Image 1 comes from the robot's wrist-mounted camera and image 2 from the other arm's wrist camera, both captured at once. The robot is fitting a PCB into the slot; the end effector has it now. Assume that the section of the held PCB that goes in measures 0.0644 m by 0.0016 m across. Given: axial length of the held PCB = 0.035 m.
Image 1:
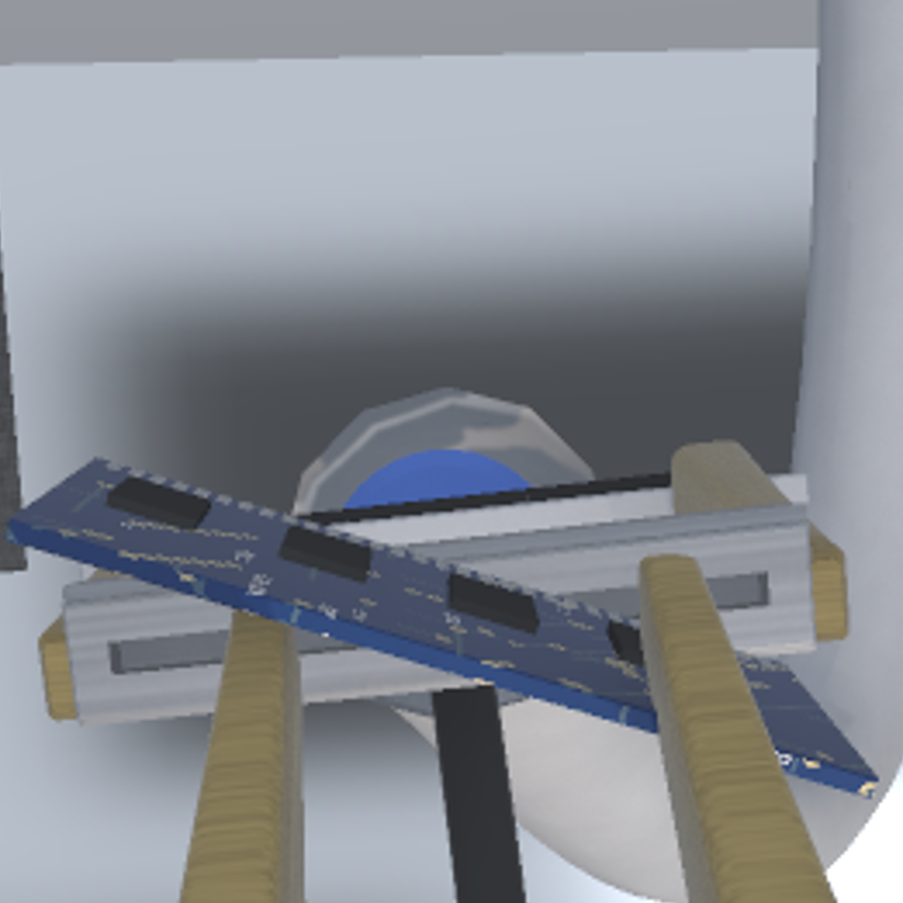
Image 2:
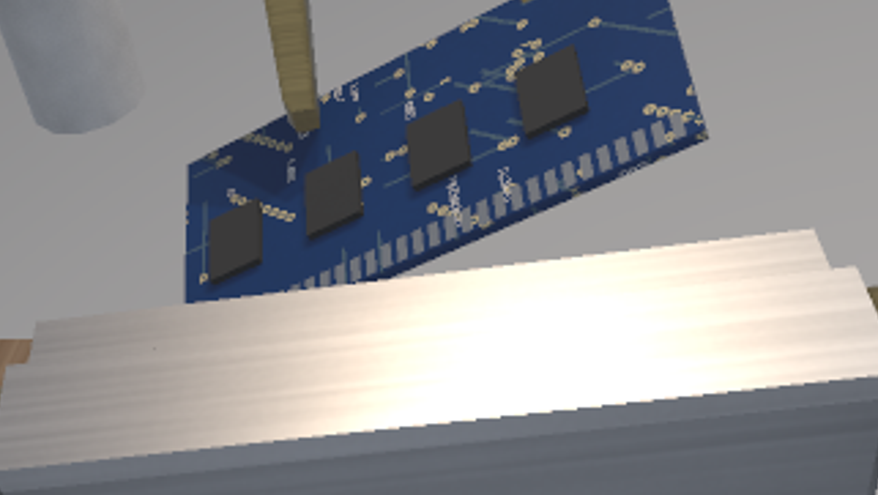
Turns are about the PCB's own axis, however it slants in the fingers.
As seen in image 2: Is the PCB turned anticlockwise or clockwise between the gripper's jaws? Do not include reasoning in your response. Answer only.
anticlockwise
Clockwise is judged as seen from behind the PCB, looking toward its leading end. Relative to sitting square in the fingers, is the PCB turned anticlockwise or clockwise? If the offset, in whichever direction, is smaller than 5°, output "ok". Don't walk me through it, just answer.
clockwise
